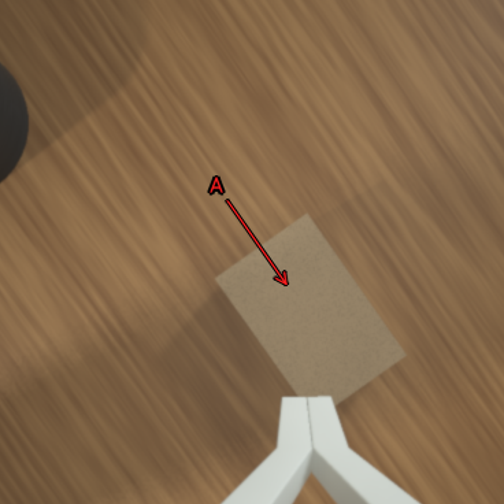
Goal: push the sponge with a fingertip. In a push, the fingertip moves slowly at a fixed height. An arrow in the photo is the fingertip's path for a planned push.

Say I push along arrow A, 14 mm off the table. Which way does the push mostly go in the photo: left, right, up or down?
down

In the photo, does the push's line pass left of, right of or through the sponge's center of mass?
Through it

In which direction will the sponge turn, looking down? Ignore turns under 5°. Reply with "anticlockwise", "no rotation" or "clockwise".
no rotation
